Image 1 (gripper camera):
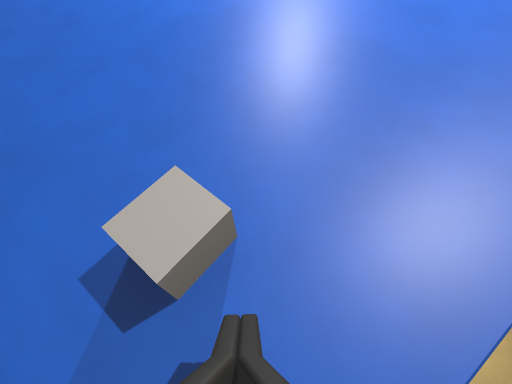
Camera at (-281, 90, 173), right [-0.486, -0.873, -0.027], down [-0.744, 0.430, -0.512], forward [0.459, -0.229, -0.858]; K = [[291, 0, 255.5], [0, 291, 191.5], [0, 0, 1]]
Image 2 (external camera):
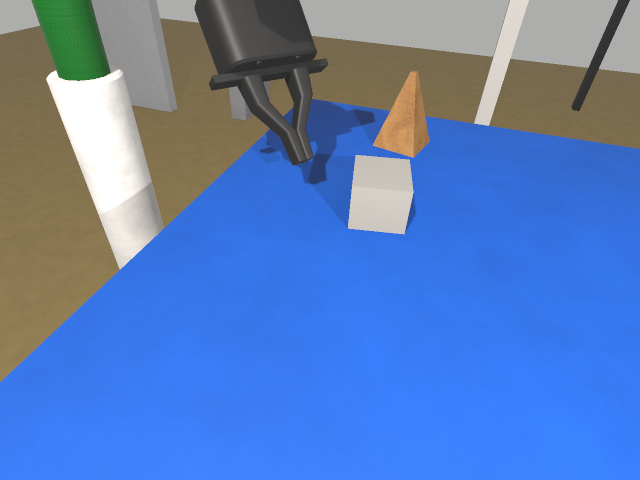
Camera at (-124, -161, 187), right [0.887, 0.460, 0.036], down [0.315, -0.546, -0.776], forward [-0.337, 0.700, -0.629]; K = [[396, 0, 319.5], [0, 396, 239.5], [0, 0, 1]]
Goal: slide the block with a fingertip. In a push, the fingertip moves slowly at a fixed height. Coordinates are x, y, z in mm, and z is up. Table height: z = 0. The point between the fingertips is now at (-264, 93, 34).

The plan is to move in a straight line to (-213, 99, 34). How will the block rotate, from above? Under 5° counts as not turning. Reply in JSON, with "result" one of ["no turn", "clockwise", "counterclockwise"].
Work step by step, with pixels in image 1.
The push goes from (241, 329) to (182, 240).
In image 1, it goes mostly up.
The center of mass is at (176, 232). Projected to the push's height, it's at (169, 221).
The push's line passes through the center of mass.
Pushing up, through the center of mass, slides it with almost no turn.
Answer: {"result": "no turn"}
